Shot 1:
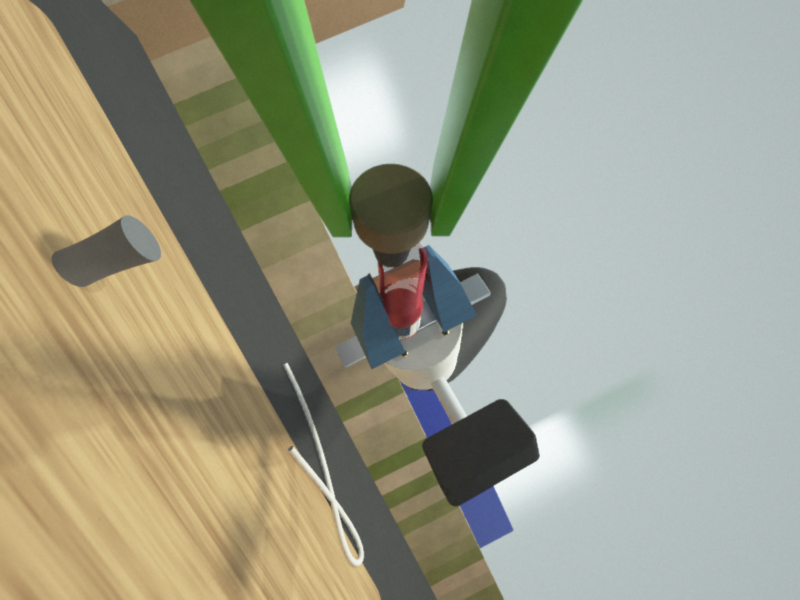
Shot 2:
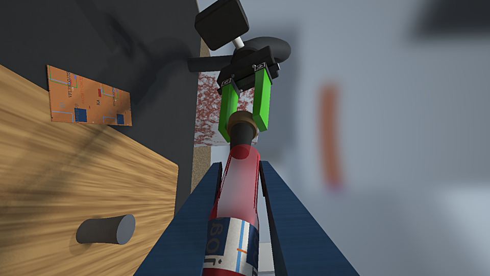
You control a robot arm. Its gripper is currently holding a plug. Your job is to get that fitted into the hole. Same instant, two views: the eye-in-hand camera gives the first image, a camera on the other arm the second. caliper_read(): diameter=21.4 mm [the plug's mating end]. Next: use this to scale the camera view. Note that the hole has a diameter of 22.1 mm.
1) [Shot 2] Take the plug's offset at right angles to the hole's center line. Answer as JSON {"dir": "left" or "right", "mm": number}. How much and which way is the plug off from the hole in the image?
{"dir": "left", "mm": 4.6}

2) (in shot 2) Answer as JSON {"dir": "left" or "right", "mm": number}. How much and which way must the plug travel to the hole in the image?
{"dir": "right", "mm": 4.6}

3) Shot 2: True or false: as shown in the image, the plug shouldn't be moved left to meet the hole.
True

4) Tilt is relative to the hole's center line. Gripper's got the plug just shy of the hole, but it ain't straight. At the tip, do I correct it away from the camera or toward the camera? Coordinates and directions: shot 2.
Toward

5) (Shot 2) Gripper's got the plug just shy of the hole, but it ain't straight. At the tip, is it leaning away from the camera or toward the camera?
Away

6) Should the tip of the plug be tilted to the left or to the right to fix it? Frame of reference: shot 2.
The tip should be tilted to the left.

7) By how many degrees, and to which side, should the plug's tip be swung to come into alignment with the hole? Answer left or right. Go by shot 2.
4 degrees, left

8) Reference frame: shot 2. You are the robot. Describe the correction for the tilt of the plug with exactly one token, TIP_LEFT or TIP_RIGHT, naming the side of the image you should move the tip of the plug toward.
TIP_LEFT

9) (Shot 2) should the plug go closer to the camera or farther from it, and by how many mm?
closer to the camera, 2.5 mm
